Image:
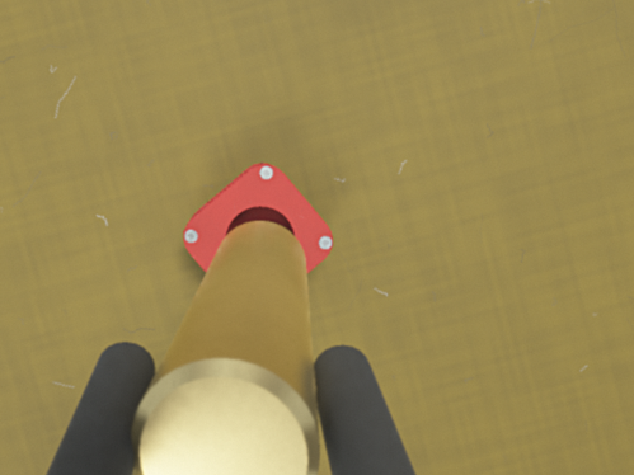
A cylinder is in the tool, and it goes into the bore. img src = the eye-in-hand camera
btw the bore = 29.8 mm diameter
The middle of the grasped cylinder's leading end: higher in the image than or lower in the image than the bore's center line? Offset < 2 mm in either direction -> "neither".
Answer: neither

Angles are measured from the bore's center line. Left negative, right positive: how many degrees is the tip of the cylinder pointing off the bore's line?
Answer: 5°

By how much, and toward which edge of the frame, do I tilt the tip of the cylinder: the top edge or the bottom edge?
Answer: 5° toward the bottom edge

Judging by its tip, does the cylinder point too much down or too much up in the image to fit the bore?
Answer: up
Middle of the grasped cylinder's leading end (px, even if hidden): (260, 263)
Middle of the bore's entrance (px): (260, 241)
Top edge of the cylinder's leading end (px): (260, 225)
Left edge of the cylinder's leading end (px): (222, 262)
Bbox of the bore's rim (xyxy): [225, 206, 295, 276]
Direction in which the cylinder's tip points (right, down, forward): [0.09, -0.13, 0.99]
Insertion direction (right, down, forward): [0.00, -0.05, 1.00]

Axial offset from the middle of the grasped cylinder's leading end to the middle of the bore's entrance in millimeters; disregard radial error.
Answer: Can't tell exactly when looking along the axis: probably 42 to 69 mm. A side view would settle it.
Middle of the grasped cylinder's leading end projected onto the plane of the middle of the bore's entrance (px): (255, 238)
